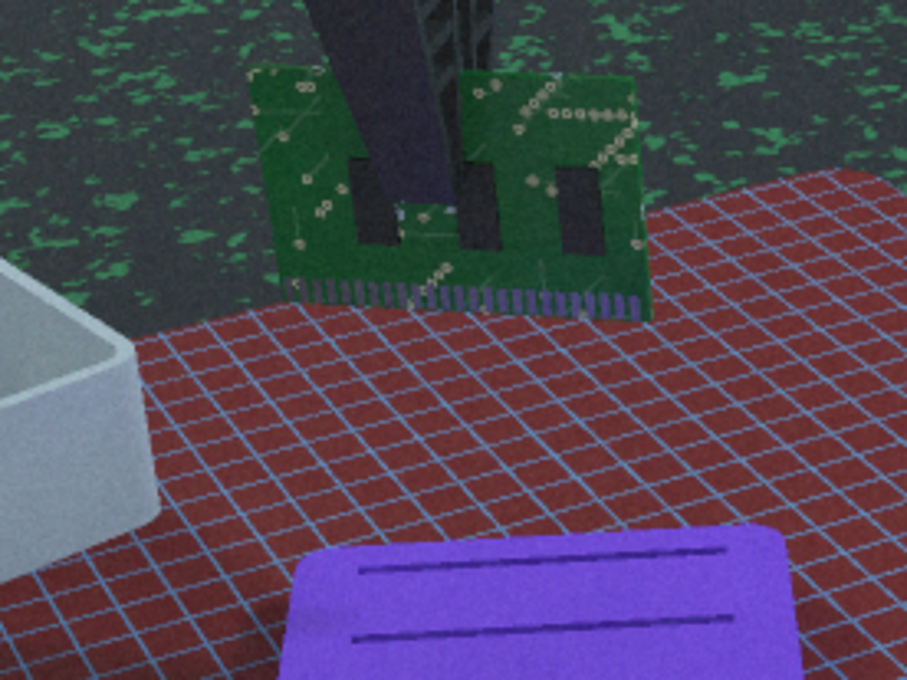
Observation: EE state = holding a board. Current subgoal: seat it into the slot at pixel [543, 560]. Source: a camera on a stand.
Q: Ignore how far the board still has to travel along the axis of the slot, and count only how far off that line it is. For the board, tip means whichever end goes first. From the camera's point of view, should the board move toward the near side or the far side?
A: Toward the near side.
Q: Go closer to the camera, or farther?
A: Closer.
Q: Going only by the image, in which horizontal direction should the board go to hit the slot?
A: Rightward
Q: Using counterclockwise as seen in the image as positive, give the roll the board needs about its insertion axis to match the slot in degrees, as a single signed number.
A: 16
